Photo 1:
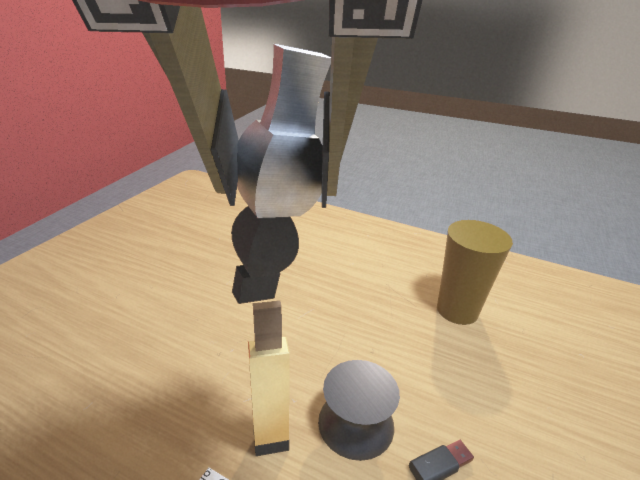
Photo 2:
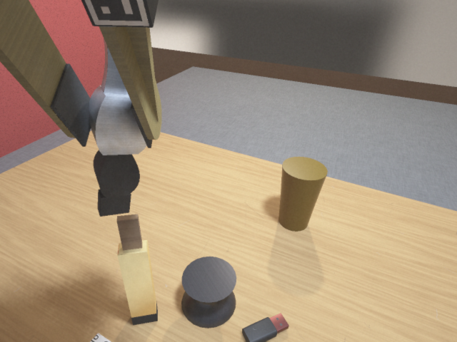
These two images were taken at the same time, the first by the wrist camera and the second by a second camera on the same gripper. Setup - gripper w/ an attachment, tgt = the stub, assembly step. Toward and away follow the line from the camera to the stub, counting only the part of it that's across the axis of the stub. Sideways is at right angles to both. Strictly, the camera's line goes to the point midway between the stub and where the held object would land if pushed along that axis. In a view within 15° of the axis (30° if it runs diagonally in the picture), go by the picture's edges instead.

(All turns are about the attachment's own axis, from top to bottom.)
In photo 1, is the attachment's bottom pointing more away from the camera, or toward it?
Away
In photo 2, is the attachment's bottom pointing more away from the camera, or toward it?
Away
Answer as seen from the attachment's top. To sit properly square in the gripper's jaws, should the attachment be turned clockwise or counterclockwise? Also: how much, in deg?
30° clockwise
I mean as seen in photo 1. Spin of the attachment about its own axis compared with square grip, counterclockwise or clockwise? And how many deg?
30° counterclockwise
